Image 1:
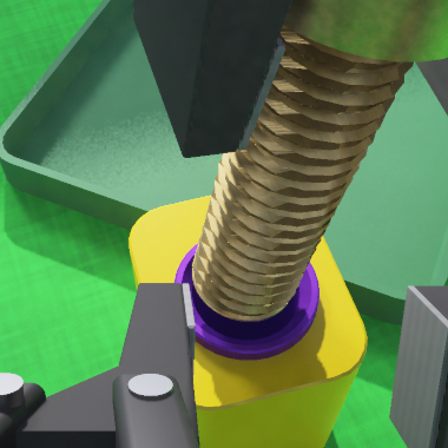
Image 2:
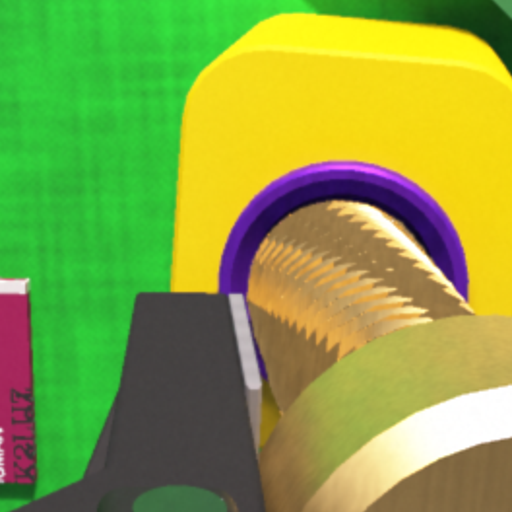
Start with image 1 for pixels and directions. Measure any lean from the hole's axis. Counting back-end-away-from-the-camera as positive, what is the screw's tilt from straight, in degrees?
4 degrees
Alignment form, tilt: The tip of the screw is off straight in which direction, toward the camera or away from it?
The tip is off straight by 4° toward the camera.
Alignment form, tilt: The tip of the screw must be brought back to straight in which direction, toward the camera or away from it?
The tip must be brought back 4° away from the camera.
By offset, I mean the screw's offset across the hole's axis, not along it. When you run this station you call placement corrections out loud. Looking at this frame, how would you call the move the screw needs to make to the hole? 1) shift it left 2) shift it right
2
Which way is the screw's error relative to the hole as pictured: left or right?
Left
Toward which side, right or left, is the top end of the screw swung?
right
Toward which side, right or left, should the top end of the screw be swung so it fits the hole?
left
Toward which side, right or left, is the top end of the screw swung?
right
